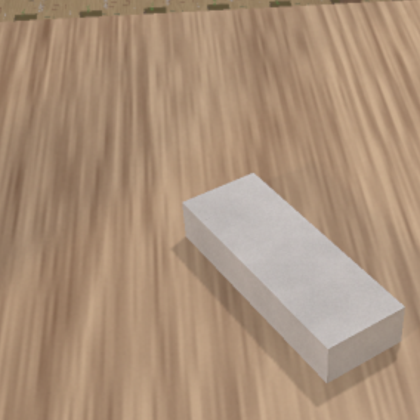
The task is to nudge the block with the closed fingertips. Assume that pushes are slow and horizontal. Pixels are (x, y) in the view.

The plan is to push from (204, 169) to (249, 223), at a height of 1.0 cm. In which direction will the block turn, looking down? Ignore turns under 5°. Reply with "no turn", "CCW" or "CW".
no turn
